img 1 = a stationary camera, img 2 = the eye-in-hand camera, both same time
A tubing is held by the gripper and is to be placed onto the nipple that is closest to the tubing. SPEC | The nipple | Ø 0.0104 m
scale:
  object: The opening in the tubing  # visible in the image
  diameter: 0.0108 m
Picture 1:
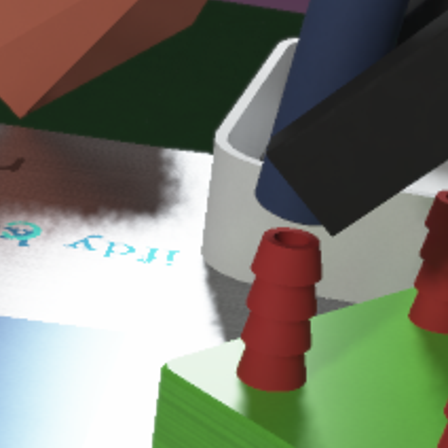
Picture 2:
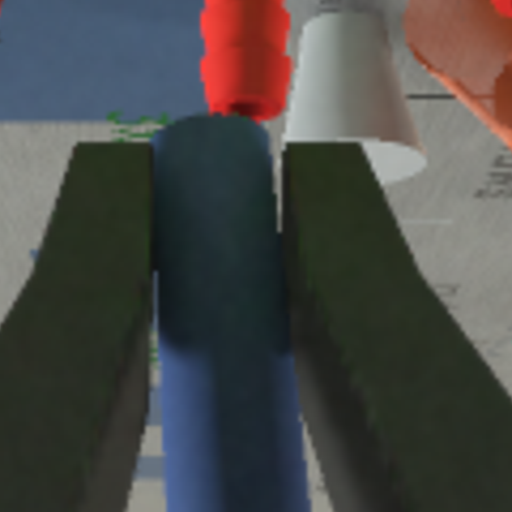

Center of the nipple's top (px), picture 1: (291,238)
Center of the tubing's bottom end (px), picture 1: (298,205)
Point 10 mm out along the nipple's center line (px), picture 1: (301,172)
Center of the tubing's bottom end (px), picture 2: (209,140)
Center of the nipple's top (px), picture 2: (247,109)
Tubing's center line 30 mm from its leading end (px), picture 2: (233,439)
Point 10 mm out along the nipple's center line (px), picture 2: (248,201)
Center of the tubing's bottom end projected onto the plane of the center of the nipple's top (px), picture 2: (209,108)
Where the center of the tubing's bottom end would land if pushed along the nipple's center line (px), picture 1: (294,228)
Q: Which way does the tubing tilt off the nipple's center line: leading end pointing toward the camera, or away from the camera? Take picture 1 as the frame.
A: Away
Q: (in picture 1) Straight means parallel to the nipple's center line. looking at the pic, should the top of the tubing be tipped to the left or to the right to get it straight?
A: left
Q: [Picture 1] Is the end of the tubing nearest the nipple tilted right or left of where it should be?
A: left
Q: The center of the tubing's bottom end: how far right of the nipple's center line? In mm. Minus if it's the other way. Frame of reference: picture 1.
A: +0.2
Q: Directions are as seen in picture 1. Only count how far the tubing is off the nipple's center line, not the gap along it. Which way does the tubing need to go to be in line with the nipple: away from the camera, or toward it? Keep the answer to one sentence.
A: It needs to go toward the camera.
